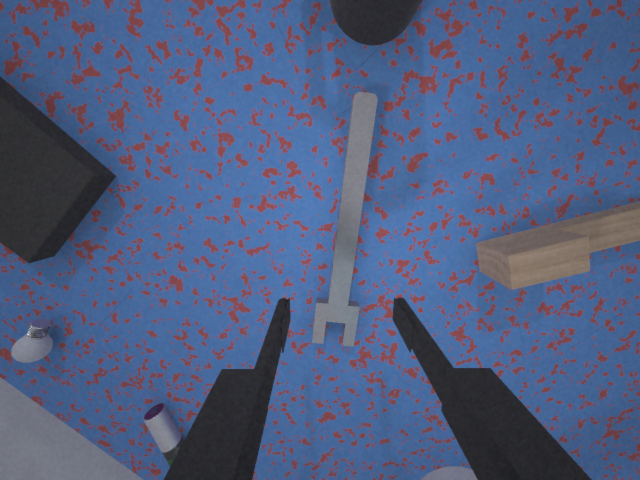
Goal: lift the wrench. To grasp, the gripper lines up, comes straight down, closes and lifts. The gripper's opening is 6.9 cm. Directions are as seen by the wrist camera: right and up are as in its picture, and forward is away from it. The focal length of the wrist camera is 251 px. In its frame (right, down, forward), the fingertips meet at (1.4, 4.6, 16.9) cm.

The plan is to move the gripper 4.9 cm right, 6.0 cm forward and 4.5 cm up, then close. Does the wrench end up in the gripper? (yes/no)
no
